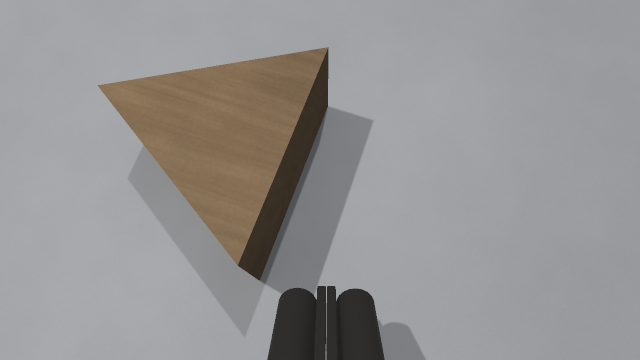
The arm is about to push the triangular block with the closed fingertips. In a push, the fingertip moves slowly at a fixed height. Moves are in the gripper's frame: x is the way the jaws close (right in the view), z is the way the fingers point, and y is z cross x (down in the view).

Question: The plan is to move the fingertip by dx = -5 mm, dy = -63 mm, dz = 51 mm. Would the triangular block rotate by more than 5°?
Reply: Yes.
